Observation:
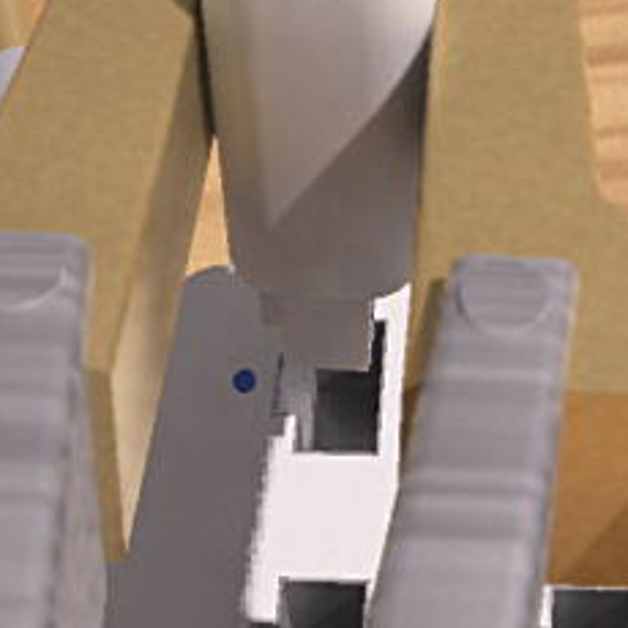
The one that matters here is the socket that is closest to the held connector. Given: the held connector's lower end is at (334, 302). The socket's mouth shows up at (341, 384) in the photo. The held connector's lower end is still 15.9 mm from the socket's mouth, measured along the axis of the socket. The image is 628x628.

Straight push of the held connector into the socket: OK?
Yes. It's lined up and straight, so push it straight in.
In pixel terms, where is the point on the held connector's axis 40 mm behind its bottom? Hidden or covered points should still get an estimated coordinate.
(326, 20)
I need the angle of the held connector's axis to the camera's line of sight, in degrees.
27°
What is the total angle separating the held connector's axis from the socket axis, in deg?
2°
